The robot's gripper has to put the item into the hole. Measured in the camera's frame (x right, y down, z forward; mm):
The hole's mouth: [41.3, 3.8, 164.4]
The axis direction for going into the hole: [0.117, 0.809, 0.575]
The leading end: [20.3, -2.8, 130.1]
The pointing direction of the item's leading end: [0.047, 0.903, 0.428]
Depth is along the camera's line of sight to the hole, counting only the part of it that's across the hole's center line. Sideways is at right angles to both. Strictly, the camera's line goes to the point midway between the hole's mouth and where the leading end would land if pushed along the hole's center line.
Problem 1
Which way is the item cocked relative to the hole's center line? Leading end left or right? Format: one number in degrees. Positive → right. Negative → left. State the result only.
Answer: -2

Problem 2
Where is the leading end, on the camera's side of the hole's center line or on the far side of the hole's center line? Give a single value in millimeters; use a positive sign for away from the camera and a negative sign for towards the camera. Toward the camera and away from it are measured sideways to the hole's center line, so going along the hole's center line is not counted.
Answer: -26.8

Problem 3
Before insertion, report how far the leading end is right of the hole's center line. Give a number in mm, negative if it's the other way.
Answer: -13.5

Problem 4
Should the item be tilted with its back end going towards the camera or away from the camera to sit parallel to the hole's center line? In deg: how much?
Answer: Towards, 11 deg
